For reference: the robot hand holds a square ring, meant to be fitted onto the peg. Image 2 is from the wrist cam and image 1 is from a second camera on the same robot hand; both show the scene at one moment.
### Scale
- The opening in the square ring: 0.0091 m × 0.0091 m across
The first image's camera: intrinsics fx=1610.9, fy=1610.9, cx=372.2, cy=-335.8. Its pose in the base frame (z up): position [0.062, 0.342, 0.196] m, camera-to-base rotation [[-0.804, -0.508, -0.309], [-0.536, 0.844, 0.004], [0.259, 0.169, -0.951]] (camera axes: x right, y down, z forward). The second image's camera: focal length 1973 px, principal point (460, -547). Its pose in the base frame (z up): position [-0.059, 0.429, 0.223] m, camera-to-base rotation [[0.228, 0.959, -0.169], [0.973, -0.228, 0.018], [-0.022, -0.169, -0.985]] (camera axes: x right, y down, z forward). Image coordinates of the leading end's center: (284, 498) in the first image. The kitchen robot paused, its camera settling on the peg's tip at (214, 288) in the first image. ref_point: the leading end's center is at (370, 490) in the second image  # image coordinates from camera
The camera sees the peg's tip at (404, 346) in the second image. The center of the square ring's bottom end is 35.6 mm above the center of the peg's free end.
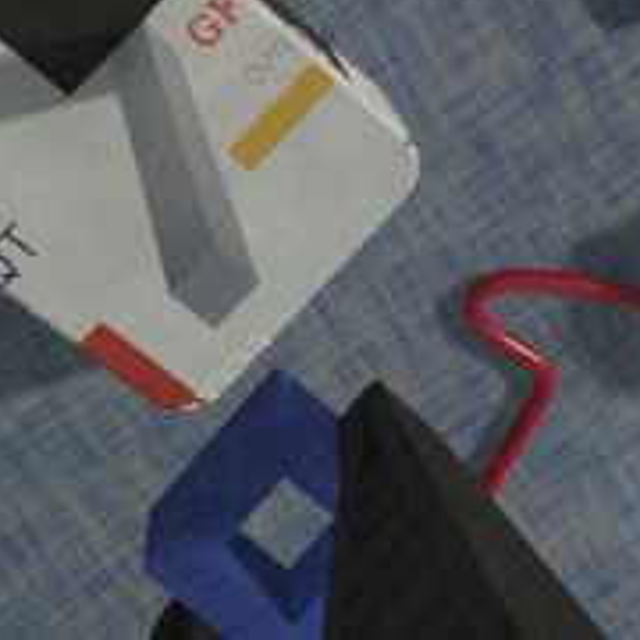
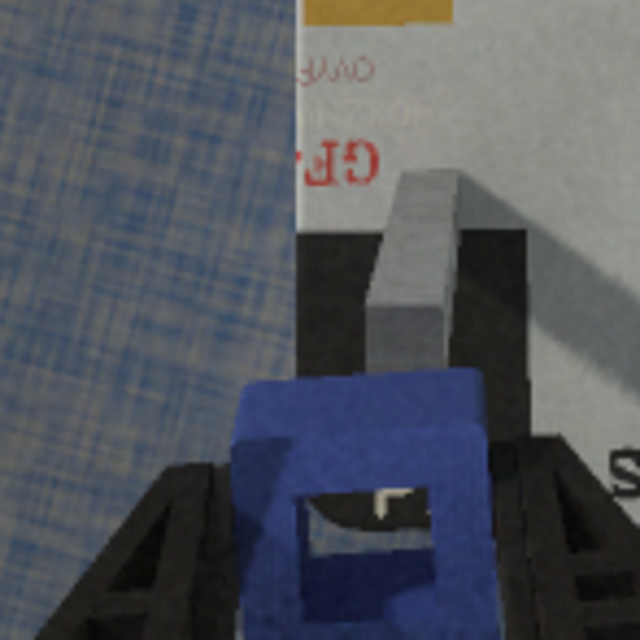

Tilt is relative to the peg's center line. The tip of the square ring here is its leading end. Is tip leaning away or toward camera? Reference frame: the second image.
toward
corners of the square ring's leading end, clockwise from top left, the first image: (276, 361), (423, 483), (292, 633), (143, 513)

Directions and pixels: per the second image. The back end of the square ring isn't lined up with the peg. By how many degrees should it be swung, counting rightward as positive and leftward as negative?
-4°

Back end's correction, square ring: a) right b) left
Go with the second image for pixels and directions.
b
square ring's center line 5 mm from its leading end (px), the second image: (367, 530)
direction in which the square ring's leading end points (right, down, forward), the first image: [-0.10, -0.04, 0.99]
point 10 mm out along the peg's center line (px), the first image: (231, 340)

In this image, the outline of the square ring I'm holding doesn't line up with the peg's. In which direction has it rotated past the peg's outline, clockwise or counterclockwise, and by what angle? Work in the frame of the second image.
Counterclockwise, 3°.

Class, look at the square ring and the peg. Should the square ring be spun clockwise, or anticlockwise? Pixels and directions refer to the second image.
clockwise
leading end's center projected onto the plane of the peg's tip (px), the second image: (396, 350)
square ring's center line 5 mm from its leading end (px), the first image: (287, 531)
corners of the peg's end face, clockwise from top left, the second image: (364, 305), (442, 304), (444, 387), (365, 388)
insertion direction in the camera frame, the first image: [-0.26, -0.17, 0.95]

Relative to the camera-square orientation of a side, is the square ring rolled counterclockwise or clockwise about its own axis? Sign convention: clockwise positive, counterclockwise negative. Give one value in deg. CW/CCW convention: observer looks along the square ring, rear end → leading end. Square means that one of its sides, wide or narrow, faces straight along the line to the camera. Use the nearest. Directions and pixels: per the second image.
-8
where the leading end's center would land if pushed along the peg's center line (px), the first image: (217, 281)
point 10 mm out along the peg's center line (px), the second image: (398, 379)

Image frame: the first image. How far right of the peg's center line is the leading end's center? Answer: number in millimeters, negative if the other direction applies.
0

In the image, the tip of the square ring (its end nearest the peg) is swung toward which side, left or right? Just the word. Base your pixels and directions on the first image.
right
